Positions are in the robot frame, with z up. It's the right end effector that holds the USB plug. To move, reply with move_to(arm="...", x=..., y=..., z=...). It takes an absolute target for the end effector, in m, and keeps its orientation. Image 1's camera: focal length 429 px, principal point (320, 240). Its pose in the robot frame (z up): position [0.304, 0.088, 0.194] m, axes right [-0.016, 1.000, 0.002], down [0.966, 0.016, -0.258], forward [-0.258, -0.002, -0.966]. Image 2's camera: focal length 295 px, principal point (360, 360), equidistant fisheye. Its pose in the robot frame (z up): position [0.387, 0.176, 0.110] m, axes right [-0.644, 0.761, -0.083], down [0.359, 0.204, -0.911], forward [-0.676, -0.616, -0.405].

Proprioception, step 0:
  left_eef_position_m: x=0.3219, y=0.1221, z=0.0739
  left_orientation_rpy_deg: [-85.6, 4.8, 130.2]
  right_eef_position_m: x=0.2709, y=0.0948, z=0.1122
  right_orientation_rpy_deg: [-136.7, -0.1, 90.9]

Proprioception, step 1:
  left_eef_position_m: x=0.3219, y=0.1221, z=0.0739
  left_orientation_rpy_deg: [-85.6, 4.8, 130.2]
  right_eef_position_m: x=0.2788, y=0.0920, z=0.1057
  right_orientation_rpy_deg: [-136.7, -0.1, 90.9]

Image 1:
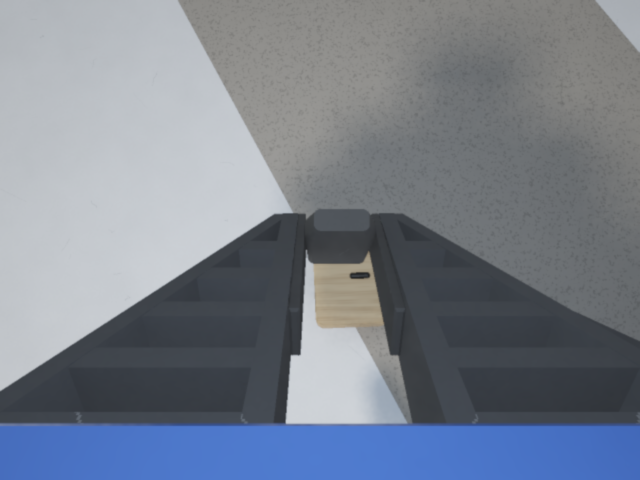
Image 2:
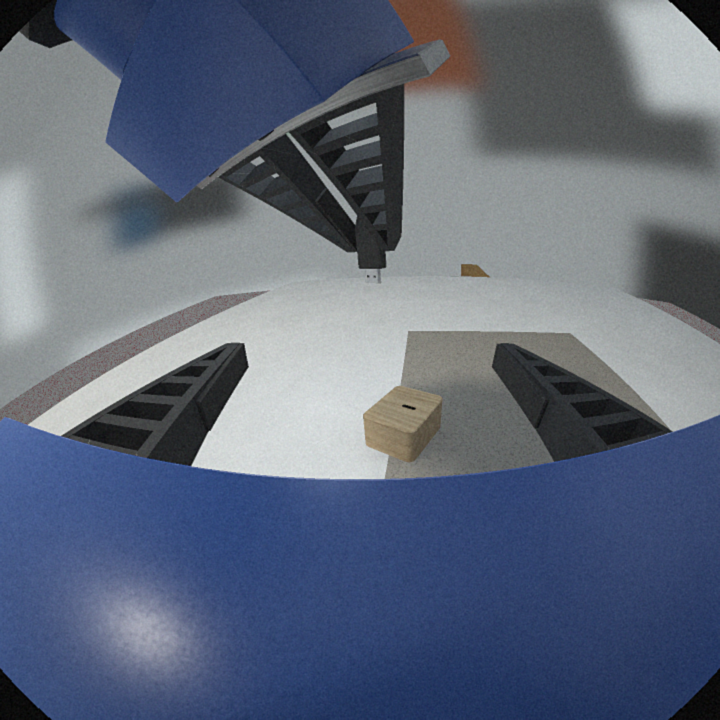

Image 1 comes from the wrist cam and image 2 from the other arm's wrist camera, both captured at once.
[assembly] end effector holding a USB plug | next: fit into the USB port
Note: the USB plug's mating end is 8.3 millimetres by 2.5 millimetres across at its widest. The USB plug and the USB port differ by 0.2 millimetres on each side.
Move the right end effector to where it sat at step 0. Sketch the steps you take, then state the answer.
Now at x=0.2788, y=0.0920, z=0.1057
Move by x=-0.0079, y=0.0028, z=0.0065
x: 0.2788 - 0.0079 = 0.2709
y: 0.0920 + 0.0028 = 0.0948
z: 0.1057 + 0.0065 = 0.1122
So: move_to(arm="right", x=0.2709, y=0.0948, z=0.1122)

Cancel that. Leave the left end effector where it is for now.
move_to(arm="left", x=0.3219, y=0.1221, z=0.0739)

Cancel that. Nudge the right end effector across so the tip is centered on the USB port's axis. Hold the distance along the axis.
move_to(arm="right", x=0.2706, y=0.1045, z=0.1057)
